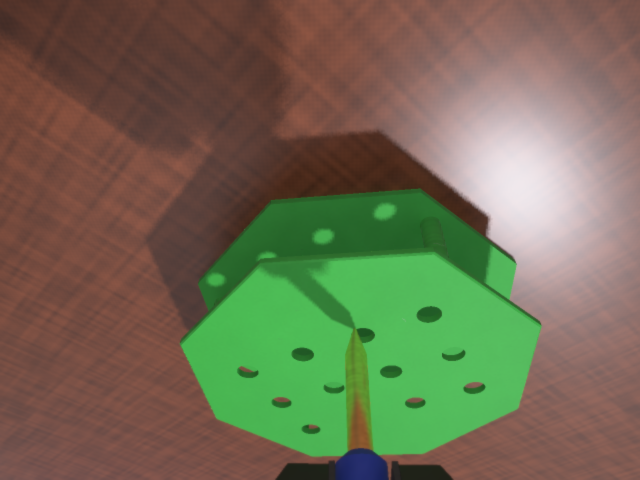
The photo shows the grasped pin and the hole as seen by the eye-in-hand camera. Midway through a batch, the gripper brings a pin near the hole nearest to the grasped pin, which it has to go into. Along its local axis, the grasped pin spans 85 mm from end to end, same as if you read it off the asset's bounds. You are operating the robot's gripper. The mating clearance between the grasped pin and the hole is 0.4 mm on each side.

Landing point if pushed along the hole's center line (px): (354, 328)
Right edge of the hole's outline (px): (374, 335)
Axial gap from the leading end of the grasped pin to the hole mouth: 0.2 mm
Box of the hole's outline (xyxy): [350, 327, 374, 342]
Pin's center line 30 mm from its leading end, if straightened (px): (358, 454)
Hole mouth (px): (362, 335)
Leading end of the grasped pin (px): (354, 329)
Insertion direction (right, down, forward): [0.03, -0.65, 0.76]
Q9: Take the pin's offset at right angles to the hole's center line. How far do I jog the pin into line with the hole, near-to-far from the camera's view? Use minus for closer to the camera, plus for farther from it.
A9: +2.7 mm
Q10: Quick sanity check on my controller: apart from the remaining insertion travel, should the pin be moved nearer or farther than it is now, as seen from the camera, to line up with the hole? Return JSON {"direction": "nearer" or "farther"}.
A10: {"direction": "farther"}
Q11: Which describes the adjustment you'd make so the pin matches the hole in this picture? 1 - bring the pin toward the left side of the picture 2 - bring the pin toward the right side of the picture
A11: 2
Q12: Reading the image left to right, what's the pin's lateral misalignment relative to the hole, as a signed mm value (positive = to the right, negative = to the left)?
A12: -1.9 mm
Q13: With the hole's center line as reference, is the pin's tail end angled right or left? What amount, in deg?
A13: Right, 1°
